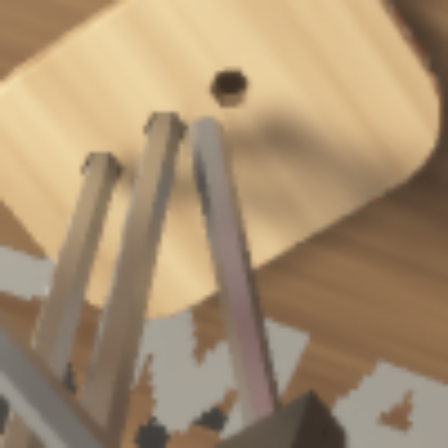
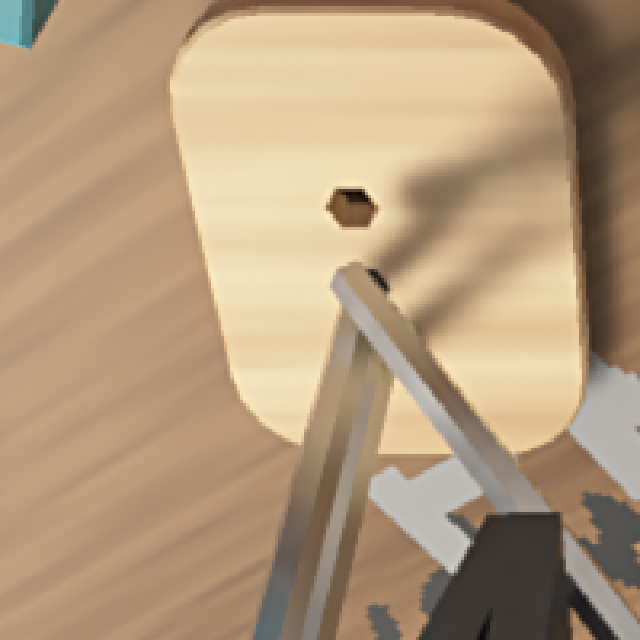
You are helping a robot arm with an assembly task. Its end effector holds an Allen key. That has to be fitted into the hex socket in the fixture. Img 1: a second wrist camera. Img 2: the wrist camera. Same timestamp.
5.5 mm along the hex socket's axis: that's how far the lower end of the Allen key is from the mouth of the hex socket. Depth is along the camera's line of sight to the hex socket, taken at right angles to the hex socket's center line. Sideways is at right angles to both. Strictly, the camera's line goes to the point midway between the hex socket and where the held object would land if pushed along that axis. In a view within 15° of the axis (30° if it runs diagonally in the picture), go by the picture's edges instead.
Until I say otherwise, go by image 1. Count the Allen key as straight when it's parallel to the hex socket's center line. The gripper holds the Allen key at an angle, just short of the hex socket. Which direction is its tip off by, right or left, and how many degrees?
Left, 16 degrees

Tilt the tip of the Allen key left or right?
Right

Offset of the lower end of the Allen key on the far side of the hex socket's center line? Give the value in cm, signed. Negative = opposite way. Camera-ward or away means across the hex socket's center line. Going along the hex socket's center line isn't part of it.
0.2

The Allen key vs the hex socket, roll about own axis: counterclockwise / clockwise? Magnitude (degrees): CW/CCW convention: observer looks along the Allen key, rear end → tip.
0°

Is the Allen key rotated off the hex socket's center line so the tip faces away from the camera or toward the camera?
toward

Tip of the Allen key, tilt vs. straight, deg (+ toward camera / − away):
31°
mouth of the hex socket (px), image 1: (230, 88)
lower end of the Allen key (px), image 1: (204, 125)
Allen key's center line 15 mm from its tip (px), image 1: (232, 264)
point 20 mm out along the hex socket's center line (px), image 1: (218, 172)
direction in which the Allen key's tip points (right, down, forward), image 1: [-0.19, -0.93, 0.31]
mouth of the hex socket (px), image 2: (352, 208)
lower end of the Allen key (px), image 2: (347, 277)
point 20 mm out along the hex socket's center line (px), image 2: (307, 365)
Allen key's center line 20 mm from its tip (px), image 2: (474, 442)
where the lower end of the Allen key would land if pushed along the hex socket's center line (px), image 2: (358, 237)
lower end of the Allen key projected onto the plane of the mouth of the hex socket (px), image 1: (208, 104)
